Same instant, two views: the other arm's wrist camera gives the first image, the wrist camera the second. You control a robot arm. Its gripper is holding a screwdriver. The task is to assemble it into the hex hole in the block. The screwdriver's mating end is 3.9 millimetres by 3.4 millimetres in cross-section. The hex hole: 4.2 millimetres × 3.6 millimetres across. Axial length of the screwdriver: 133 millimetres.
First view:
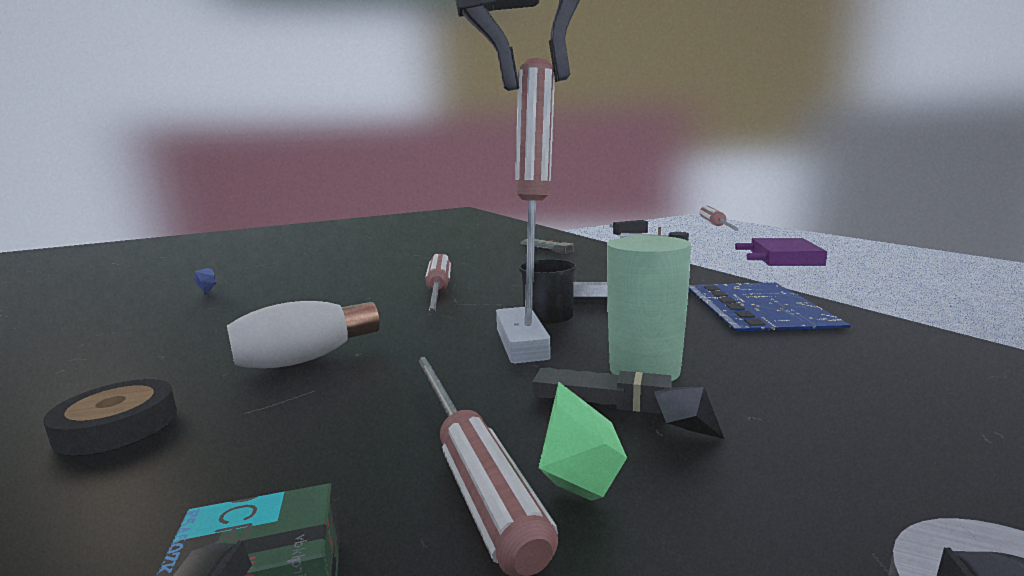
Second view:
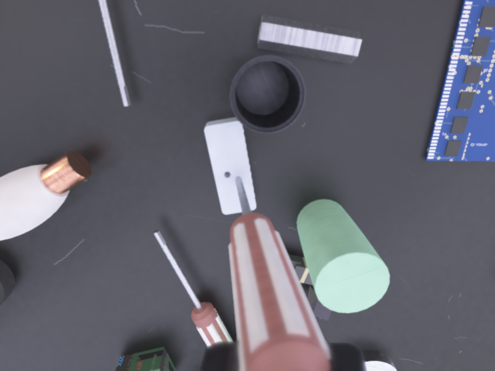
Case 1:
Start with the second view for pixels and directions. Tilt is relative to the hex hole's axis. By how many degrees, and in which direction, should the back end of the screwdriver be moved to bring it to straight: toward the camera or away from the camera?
5°, away from the camera

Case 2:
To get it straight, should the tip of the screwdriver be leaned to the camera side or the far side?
Lean it 5° to the camera side.

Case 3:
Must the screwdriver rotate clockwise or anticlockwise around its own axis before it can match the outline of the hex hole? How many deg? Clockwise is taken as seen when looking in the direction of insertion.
Can't tell exactly from this view: probably between 29 deg clockwise and 8 deg anticlockwise. I'd look again from closer, or from another side.

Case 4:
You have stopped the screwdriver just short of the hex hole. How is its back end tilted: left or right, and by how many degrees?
Right, 4°

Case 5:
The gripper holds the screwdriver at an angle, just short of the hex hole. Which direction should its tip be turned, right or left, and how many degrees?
Right, 4 degrees

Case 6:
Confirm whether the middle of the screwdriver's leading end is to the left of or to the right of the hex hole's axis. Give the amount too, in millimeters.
6 mm right

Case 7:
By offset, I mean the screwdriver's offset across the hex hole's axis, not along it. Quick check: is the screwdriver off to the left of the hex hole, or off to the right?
It's off to the right.

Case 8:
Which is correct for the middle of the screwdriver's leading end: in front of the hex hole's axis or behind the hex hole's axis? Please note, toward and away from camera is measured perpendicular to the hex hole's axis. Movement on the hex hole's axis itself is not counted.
behind

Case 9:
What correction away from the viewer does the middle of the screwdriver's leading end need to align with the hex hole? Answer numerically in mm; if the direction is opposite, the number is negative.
-2
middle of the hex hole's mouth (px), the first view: (516, 324)
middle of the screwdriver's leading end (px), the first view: (528, 325)
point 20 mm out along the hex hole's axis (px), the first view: (515, 288)
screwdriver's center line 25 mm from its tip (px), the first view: (529, 279)
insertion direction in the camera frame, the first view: [0.04, 0.96, 0.27]
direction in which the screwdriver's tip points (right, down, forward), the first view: [-0.03, 0.98, 0.19]
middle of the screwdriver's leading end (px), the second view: (238, 179)
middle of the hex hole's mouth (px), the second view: (227, 174)
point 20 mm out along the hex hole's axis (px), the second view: (226, 188)
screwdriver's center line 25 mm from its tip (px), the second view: (241, 193)
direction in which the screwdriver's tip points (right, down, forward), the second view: [-0.11, -0.30, 0.95]
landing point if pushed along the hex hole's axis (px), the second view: (238, 178)
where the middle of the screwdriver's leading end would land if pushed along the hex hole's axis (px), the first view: (528, 325)

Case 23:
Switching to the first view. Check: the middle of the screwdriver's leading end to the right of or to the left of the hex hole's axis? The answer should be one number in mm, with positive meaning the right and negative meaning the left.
6

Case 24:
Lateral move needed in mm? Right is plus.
-6 mm
